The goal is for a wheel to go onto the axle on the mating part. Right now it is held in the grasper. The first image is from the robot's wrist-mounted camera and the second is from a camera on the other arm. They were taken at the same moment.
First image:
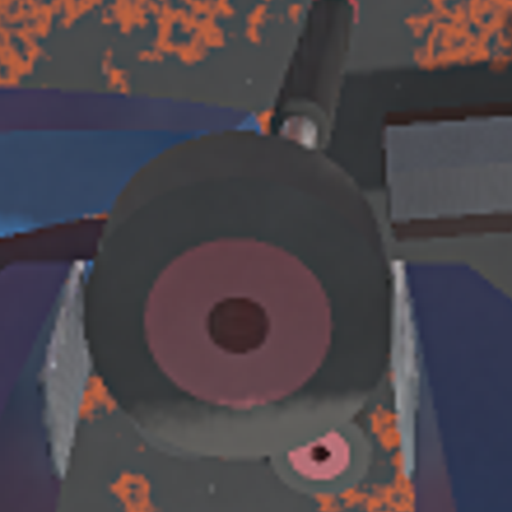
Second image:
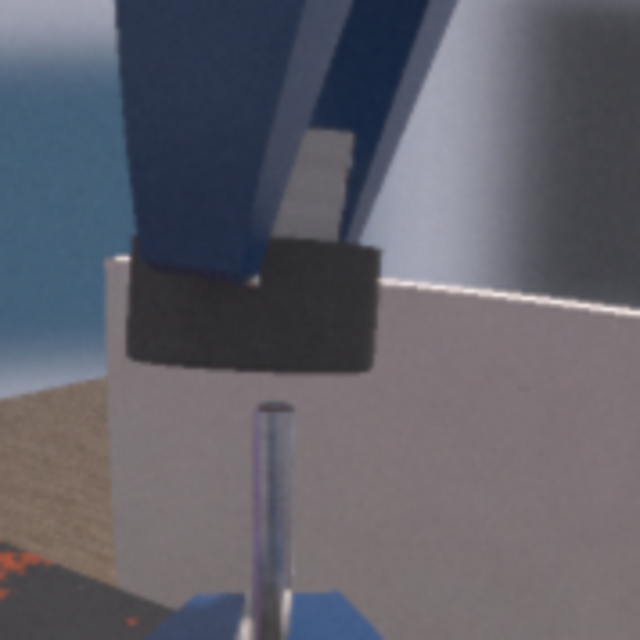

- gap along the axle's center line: 6.2 mm
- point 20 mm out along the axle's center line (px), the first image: [242, 336]
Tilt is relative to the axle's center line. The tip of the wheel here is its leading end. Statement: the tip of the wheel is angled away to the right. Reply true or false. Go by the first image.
false
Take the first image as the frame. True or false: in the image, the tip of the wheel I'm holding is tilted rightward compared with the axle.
False
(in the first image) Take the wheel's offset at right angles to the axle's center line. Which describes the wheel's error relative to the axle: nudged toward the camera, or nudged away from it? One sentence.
It's nudged toward the camera.
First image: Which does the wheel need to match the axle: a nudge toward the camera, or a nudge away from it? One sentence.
It needs a nudge away from the camera.
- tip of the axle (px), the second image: [274, 404]
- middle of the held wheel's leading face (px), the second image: [249, 363]
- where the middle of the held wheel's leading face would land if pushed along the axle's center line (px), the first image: [248, 245]
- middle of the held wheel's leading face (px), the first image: [242, 263]
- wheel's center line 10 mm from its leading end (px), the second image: [253, 295]
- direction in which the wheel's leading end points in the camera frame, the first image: [-0.11, -0.33, 0.94]
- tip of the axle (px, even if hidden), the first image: [260, 270]
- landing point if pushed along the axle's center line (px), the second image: [248, 404]
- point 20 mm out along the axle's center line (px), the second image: [278, 269]
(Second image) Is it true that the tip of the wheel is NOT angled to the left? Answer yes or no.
no
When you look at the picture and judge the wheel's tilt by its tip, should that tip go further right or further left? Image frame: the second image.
The tip should go further right.
